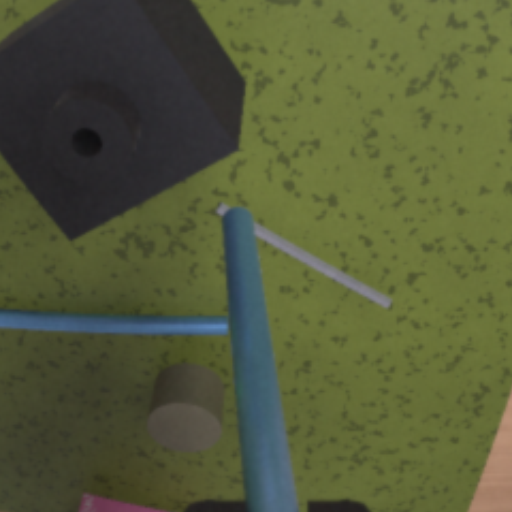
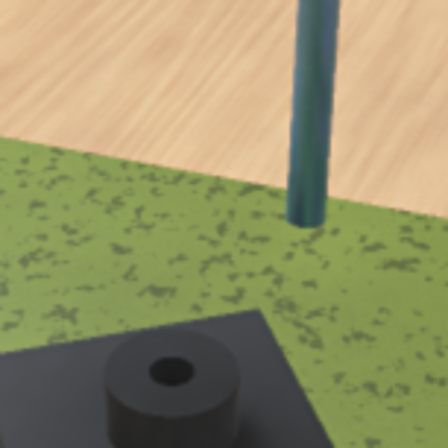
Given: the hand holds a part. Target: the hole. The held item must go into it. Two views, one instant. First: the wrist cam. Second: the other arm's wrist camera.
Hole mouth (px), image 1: (86, 142)
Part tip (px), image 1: (237, 220)
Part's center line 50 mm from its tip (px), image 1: (262, 435)
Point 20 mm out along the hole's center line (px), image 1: (56, 198)
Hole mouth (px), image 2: (171, 371)
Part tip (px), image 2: (305, 218)
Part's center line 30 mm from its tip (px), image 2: (318, 7)
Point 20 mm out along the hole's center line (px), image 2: (171, 239)
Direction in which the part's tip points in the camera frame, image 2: [-0.01, 0.88, 0.47]
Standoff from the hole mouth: 7.3 mm
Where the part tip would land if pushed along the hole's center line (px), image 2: (302, 263)
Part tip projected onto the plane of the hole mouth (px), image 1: (239, 199)

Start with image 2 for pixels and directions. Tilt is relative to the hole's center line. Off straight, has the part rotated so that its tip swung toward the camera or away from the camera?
Toward the camera

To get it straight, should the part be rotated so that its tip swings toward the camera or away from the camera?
Away from the camera

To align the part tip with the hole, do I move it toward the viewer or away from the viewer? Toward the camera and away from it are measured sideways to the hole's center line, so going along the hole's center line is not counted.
Toward

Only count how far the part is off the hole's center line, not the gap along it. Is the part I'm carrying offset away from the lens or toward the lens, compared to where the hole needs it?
It's offset away from the lens.

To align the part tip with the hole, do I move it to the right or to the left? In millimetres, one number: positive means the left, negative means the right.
+16.6
